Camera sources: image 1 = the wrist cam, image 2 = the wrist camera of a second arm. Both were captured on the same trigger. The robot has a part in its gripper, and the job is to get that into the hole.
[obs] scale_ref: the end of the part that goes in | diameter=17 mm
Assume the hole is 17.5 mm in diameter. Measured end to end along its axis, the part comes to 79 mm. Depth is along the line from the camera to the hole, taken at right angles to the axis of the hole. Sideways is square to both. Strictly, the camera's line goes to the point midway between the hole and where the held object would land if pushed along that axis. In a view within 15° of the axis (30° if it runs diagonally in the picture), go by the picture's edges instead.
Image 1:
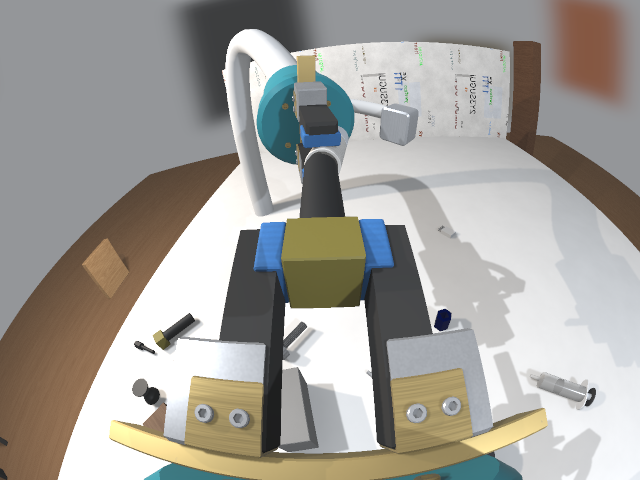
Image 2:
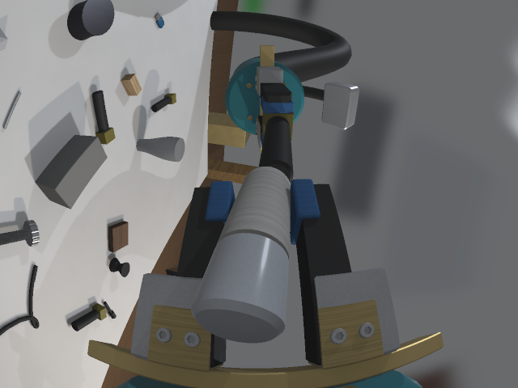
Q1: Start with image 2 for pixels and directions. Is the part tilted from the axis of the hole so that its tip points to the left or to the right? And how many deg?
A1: Right, 4°
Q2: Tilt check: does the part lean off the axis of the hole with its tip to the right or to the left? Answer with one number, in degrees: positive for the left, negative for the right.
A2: -4
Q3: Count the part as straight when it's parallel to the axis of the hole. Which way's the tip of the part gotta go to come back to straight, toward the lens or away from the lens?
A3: Toward
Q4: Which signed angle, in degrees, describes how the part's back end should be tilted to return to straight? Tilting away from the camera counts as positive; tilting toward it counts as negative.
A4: +10°
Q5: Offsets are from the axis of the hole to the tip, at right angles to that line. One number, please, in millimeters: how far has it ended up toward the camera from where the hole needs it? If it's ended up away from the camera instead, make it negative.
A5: +1.1 mm
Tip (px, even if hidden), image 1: [320, 167]
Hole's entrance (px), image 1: [322, 166]
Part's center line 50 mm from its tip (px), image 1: [322, 224]
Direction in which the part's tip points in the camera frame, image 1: [-0.01, -0.64, 0.77]
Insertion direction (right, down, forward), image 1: [0.17, -0.60, 0.78]
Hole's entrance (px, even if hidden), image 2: [266, 188]
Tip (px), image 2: [275, 176]
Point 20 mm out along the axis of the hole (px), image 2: [270, 169]
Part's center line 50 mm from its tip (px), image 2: [277, 133]
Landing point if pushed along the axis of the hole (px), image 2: [273, 187]
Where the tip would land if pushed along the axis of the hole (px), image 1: [323, 161]
